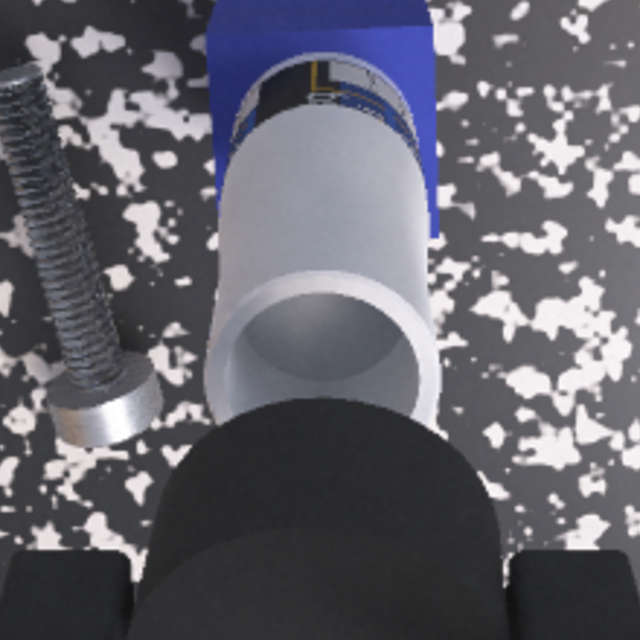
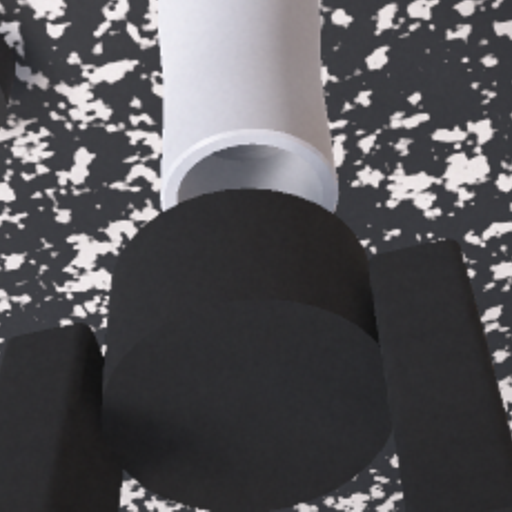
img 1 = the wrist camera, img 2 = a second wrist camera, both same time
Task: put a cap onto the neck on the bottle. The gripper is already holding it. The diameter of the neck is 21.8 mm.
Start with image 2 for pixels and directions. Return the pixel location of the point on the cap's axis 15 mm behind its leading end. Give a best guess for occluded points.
(251, 410)

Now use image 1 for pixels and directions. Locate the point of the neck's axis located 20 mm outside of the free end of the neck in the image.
(321, 509)

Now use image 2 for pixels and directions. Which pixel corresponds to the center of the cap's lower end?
(241, 291)

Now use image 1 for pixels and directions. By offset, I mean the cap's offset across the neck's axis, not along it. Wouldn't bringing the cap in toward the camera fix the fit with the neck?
Yes

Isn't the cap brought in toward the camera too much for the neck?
No

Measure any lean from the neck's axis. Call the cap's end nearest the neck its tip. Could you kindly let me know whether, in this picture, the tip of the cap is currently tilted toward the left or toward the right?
The tip is tilted toward the right.

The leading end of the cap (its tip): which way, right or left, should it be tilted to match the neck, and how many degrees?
Left, 3°

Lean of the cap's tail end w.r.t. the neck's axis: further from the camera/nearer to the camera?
Further

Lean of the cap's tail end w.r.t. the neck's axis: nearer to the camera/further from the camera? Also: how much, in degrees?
Further, 5°

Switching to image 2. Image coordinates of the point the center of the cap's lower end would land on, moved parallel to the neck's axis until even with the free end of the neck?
(236, 173)

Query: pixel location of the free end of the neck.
(250, 199)

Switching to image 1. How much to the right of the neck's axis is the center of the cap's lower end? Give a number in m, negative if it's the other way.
0.000

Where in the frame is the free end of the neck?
(322, 381)

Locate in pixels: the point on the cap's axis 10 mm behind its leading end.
(320, 633)

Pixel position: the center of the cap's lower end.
(326, 541)

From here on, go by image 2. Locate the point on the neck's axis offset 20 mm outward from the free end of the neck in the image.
(258, 338)

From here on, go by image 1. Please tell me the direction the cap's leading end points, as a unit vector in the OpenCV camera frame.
[0.05, -0.36, 0.93]

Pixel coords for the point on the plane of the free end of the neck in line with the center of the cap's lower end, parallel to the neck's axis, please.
(327, 426)

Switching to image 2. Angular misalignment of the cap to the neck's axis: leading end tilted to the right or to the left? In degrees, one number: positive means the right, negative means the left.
-1

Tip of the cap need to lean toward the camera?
Yes

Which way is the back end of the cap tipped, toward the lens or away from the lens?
Toward the lens

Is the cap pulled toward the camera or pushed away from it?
pulled
